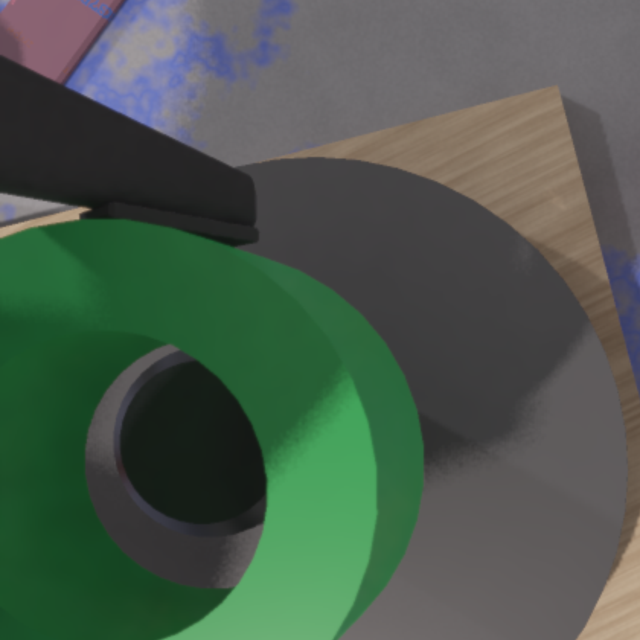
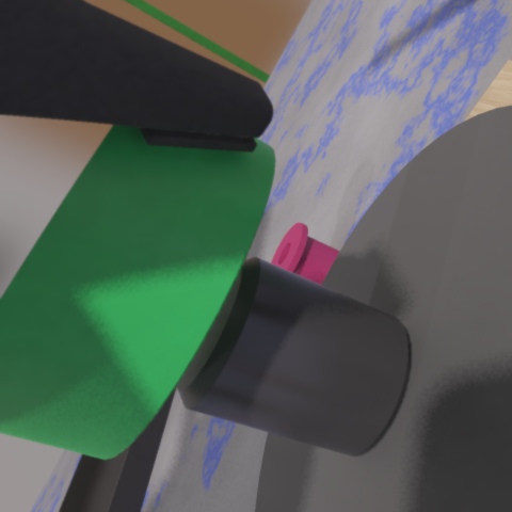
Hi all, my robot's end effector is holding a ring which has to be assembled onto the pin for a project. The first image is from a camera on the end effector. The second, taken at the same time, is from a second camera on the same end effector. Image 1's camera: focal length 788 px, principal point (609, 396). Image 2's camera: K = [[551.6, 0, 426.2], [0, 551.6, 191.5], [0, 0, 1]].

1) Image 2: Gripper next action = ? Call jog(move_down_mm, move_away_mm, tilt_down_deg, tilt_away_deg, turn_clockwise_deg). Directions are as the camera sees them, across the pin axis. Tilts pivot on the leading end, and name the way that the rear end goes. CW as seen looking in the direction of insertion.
jog(4.2, -0.7, 1, 2, 0)

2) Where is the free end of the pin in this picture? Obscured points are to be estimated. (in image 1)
(202, 442)

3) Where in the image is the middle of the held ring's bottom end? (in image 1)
(211, 463)

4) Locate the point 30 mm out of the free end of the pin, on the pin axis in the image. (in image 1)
(23, 463)

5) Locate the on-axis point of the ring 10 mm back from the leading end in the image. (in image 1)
(164, 476)

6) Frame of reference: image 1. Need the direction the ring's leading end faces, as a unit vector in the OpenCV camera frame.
[-0.01, -0.04, 1.00]

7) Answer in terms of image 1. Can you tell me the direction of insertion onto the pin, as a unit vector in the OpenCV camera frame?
[-0.01, 0.00, 1.00]

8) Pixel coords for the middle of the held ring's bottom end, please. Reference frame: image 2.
(189, 285)

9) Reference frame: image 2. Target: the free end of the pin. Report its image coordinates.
(209, 324)

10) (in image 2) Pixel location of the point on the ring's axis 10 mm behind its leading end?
(123, 258)

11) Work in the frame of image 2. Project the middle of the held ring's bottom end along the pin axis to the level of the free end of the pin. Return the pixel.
(220, 297)

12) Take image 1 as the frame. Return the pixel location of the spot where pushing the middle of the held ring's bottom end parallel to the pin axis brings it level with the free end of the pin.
(232, 460)
